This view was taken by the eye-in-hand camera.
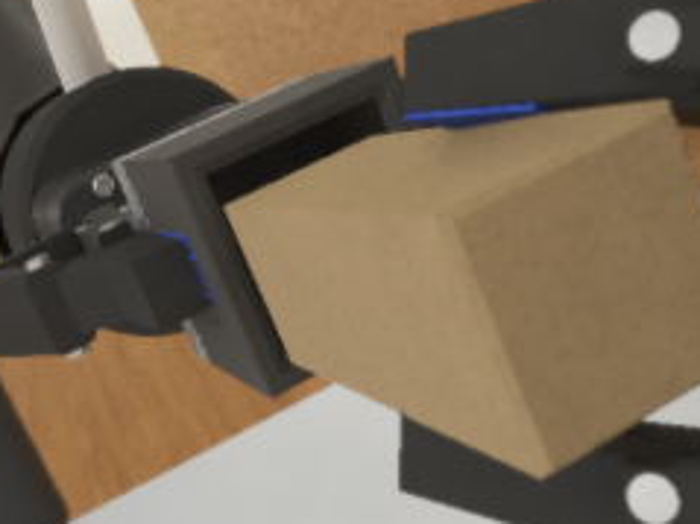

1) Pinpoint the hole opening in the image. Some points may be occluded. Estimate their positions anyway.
(334, 225)

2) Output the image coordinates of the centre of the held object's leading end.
(330, 248)

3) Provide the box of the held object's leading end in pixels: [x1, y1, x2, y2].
[229, 144, 424, 353]

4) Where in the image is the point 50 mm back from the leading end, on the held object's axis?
(507, 272)

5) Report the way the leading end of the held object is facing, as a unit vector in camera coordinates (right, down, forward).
[-0.27, -0.02, 0.96]

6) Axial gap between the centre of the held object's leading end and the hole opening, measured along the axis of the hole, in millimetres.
9.2 mm

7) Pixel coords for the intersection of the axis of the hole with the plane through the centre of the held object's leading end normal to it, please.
(358, 228)

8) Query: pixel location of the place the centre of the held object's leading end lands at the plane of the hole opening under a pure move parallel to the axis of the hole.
(306, 244)

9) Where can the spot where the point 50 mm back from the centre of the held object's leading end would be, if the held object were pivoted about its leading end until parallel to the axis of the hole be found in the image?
(520, 279)

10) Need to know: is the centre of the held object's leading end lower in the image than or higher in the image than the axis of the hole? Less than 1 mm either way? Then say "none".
lower

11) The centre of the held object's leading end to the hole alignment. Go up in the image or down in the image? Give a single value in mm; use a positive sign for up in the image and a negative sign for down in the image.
3.6

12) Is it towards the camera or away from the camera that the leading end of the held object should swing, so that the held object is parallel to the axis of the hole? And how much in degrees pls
towards, 2 deg

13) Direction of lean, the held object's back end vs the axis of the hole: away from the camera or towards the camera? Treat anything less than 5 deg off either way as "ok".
ok

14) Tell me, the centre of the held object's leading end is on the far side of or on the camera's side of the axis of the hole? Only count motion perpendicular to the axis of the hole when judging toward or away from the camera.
camera's side

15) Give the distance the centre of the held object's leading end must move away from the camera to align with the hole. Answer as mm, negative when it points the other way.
4.2

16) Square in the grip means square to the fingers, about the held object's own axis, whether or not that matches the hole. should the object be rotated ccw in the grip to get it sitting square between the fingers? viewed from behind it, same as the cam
no

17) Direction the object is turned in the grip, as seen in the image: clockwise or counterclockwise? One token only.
counterclockwise

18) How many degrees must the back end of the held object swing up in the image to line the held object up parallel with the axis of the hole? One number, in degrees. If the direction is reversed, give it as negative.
-1

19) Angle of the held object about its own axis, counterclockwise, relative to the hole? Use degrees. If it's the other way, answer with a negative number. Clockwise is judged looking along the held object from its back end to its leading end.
0
